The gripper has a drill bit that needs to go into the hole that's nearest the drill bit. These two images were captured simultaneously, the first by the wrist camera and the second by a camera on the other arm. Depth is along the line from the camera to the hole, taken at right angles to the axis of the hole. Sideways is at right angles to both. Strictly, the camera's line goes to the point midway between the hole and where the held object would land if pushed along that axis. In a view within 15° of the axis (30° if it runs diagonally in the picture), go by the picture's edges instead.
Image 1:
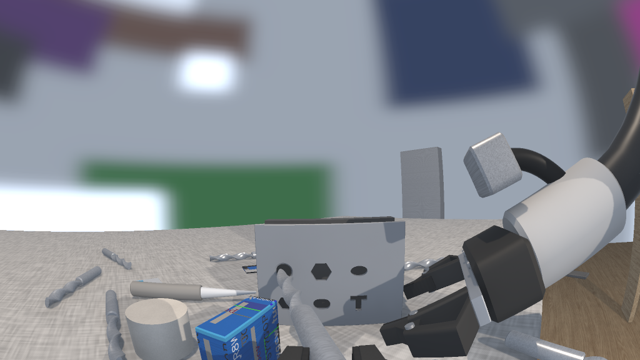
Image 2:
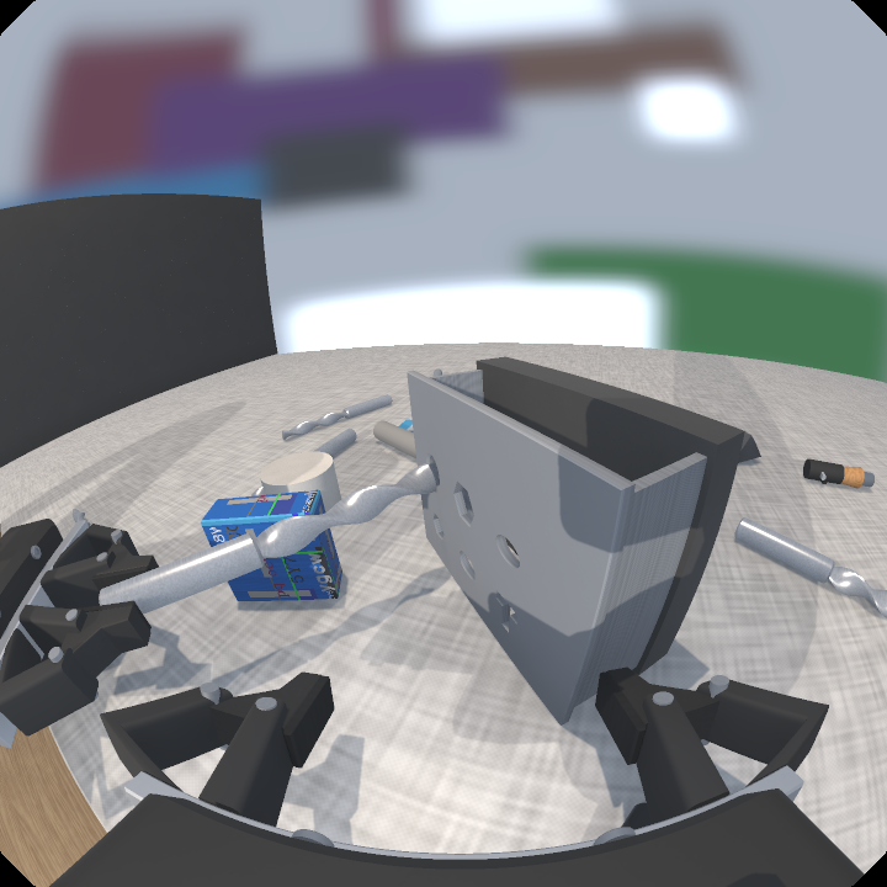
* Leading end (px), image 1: (283, 275)
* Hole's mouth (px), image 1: (283, 271)
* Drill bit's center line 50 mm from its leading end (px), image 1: (295, 300)
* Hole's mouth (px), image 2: (432, 471)
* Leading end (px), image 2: (430, 477)
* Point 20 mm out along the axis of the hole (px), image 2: (382, 483)
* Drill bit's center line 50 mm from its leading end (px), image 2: (310, 527)
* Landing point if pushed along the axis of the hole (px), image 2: (433, 476)
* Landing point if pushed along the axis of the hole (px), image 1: (283, 274)
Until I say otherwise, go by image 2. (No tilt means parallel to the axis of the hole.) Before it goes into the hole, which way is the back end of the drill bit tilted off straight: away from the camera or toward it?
The back end is tilted 16° toward the camera.
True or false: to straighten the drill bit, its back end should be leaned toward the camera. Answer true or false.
false
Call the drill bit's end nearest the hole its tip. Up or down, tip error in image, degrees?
Up 7°
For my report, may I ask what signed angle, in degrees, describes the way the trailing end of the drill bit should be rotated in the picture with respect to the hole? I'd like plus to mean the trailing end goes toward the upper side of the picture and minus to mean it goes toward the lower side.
+7°
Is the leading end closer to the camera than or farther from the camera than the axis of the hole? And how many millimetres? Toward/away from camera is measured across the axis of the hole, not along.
Farther, 1 mm
